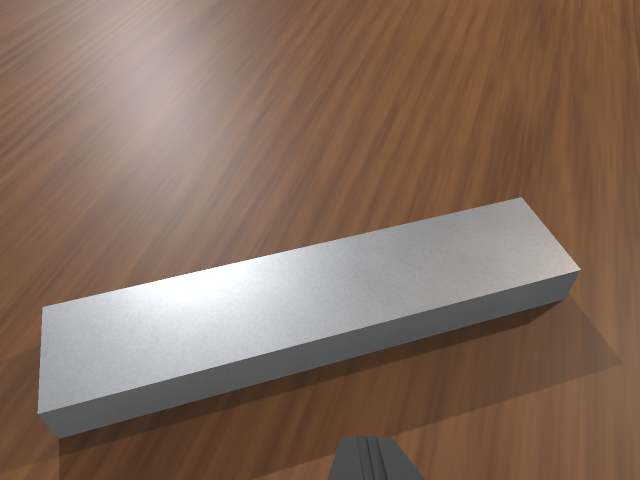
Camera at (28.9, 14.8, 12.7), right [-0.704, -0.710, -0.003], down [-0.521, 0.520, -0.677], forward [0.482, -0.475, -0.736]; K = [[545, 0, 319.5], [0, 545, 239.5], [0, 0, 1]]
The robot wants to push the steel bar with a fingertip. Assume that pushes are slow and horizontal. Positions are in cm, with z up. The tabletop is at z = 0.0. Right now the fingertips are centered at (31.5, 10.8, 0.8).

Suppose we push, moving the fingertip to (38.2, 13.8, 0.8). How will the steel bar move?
It slides, and turns clockwise by about 15° (seen from above).

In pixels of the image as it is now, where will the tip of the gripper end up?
(87, 345)

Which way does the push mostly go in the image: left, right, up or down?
left

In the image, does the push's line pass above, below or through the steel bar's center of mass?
Below it

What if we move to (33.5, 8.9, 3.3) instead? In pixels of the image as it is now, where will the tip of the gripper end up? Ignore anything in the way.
(365, 279)
